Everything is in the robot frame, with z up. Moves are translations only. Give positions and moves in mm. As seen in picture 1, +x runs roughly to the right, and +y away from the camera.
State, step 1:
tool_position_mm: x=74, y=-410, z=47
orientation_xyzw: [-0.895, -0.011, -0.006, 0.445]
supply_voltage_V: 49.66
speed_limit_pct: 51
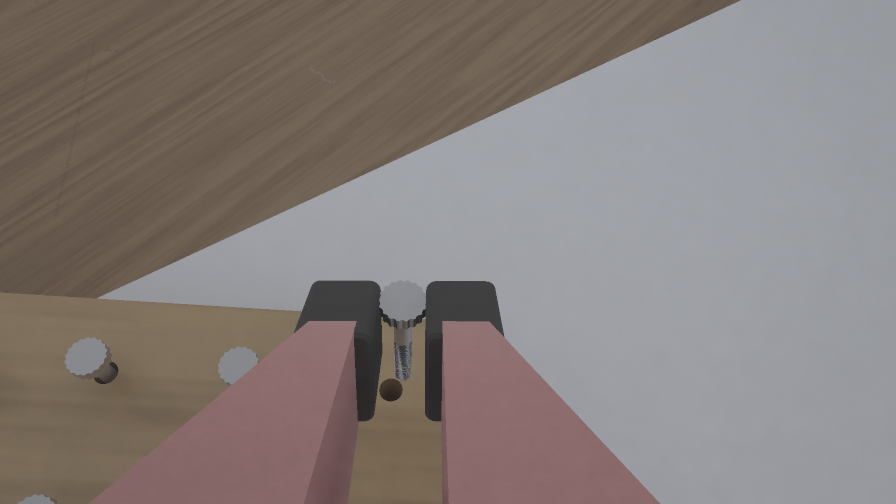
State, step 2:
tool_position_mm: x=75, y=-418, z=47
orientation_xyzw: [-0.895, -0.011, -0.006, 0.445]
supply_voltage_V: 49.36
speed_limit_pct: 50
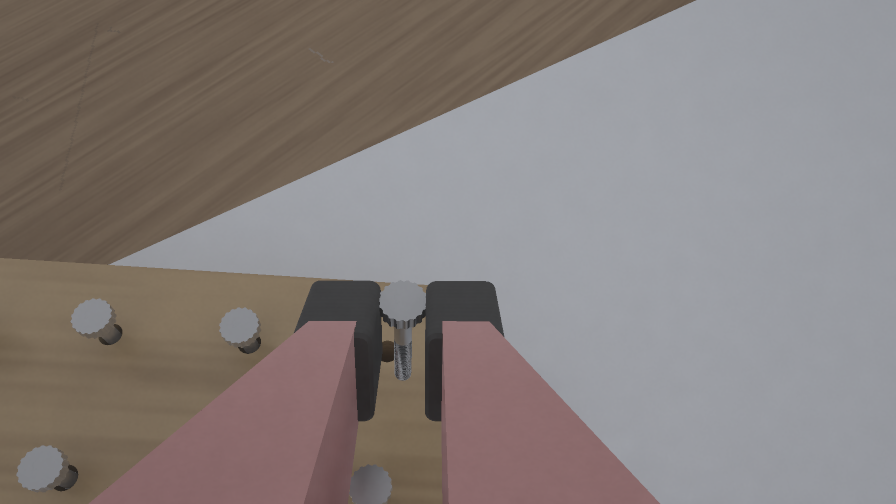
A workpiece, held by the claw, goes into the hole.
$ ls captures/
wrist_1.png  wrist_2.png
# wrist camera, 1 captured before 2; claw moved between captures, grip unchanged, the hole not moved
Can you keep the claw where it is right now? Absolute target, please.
x=75, y=-418, z=47
